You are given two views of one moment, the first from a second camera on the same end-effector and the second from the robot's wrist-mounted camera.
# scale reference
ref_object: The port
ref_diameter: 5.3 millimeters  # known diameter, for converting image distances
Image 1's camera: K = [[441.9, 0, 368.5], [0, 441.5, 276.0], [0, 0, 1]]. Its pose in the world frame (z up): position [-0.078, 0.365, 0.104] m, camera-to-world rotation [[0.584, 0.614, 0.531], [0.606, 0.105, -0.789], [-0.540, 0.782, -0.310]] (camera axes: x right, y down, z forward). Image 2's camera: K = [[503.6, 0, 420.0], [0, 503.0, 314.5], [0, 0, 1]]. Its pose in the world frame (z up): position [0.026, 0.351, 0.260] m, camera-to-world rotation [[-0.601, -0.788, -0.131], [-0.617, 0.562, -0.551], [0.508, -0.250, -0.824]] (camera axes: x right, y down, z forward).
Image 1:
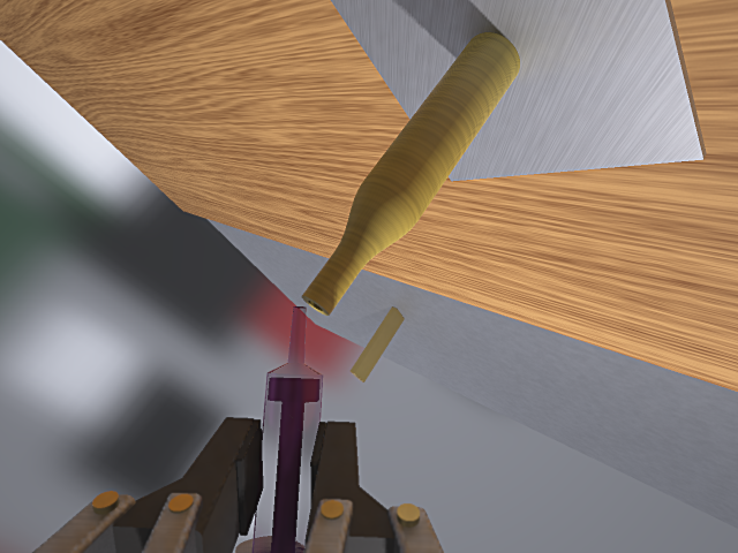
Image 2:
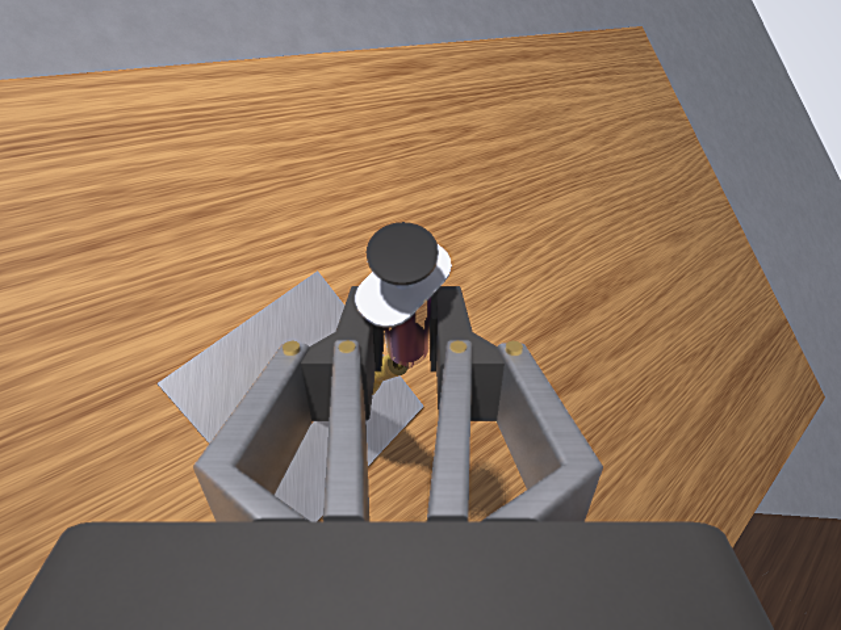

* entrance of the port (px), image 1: (315, 305)
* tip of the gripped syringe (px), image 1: (300, 307)
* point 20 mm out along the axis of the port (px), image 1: (274, 362)
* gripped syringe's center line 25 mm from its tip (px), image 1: (293, 394)
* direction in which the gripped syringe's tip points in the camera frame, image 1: [0.04, -0.98, 0.20]
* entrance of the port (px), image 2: (398, 363)
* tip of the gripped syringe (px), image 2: (408, 364)
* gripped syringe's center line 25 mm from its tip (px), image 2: (407, 340)
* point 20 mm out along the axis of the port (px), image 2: (422, 354)
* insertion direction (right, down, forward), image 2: [-0.51, 0.25, 0.82]
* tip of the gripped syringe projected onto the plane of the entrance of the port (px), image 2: (405, 365)
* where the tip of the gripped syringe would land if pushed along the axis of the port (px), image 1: (305, 299)
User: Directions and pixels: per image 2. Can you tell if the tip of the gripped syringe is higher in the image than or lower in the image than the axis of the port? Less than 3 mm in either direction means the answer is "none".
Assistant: none
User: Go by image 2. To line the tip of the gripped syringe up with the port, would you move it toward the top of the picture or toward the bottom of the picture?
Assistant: up
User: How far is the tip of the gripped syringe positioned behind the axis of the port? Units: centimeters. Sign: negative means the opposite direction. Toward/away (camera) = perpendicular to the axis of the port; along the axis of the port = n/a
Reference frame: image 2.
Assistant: 0.30
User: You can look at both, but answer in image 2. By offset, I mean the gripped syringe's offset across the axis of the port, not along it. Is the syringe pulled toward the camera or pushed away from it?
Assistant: pushed
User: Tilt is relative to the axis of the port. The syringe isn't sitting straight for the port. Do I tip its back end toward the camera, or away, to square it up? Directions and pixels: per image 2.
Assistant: Away
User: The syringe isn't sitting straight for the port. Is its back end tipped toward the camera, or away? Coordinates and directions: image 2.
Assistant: Toward
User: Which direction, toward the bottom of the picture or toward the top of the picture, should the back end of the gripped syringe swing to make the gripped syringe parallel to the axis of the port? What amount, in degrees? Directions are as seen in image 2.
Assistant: 20.5° down
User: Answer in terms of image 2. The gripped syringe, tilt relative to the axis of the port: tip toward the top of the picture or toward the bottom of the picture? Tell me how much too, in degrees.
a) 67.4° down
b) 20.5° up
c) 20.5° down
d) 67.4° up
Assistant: c
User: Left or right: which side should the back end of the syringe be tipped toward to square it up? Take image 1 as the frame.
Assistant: Left
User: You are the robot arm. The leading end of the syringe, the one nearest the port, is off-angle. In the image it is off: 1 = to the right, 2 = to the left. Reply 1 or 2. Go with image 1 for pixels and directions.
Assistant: 2
